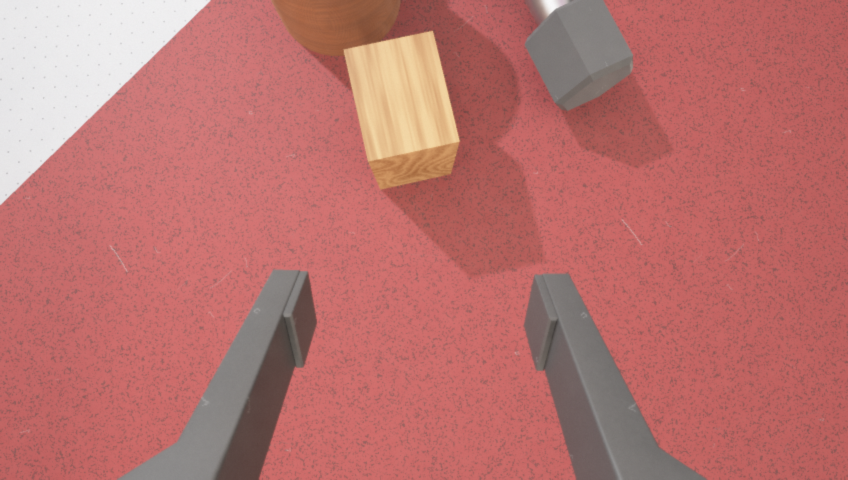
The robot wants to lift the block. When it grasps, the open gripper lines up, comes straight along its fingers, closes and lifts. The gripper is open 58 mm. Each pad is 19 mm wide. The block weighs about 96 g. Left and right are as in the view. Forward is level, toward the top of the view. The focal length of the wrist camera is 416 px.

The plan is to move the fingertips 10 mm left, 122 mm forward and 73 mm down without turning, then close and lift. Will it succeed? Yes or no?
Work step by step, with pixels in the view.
Open fingertips: [339, 32] and [461, 34]
Their height above the table: 70 mm
Way in: clear.
Between the pads: nothing. They close 5 mm short of it.
Answer: No

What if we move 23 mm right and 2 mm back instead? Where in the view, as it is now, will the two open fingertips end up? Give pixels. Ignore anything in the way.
[397, 304] and [611, 307]

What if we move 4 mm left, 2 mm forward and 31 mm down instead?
[324, 288] and [493, 290]
